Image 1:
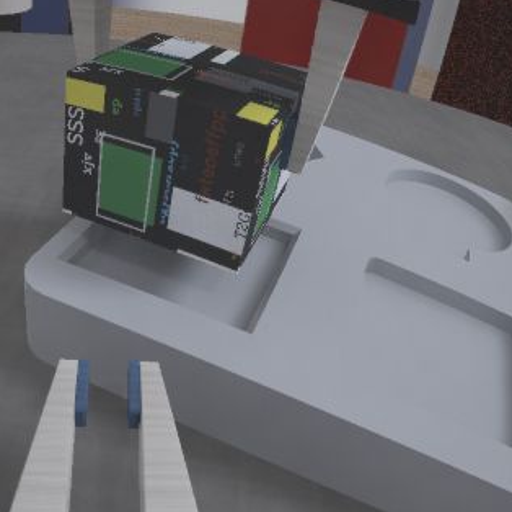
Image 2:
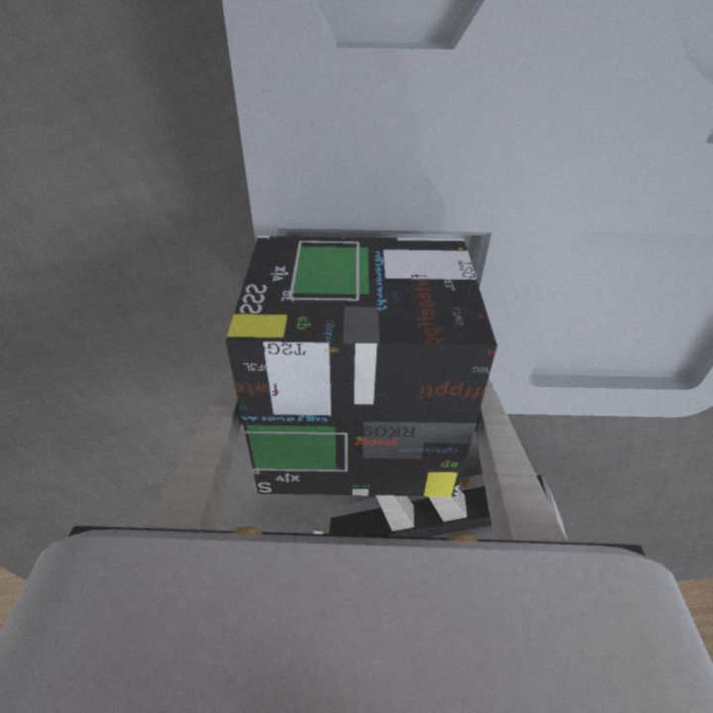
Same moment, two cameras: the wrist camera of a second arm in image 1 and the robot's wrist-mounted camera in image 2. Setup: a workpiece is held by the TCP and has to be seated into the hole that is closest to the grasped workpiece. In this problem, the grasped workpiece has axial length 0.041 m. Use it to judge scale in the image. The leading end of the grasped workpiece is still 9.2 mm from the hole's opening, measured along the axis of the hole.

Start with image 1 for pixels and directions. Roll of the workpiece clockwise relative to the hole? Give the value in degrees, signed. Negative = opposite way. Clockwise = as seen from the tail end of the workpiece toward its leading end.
0
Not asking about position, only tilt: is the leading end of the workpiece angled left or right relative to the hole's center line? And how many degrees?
Left, 1°
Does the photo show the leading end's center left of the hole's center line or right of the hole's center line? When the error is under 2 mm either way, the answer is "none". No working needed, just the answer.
Left
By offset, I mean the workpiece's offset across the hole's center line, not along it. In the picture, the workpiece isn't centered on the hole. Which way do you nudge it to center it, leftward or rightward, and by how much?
Rightward, 4.3 mm
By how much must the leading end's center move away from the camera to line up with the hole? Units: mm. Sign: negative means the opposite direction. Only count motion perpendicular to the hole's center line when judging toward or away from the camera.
-7.3
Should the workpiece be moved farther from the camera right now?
No
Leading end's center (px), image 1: [182, 200]
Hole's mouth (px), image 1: [190, 241]
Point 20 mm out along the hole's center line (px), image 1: [200, 182]
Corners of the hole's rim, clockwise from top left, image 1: [65, 257], [146, 179], [295, 229], [247, 326]
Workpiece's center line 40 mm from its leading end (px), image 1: [202, 73]
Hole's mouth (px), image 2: [379, 316]
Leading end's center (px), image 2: [358, 319]
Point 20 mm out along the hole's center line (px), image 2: [380, 359]
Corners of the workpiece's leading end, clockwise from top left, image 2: [258, 235], [463, 238], [437, 384], [277, 381]
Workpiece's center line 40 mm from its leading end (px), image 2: [358, 426]
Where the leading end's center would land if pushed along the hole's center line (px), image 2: [359, 300]
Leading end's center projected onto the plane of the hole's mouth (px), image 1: [178, 225]
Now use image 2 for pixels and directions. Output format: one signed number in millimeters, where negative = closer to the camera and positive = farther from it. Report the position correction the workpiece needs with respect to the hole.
6.0
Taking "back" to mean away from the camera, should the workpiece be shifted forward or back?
back
